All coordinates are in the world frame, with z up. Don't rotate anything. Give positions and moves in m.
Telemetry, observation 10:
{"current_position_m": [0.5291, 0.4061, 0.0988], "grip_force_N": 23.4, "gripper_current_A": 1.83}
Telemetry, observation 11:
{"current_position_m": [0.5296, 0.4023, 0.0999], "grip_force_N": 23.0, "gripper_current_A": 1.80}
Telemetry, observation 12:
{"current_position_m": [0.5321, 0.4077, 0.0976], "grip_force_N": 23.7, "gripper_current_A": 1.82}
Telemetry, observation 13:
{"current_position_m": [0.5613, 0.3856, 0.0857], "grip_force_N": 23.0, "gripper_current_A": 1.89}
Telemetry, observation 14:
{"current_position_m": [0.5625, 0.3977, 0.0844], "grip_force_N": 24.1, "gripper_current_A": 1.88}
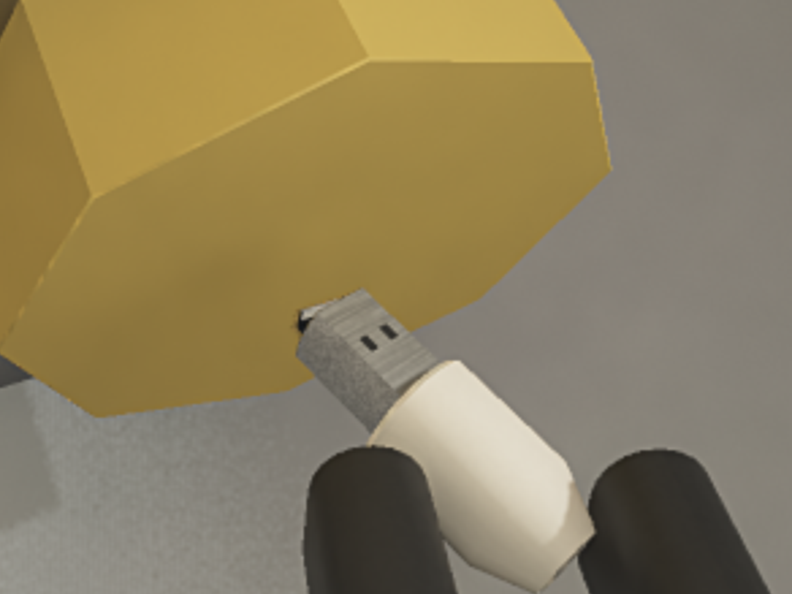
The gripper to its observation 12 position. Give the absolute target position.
[0.5321, 0.4077, 0.0976]
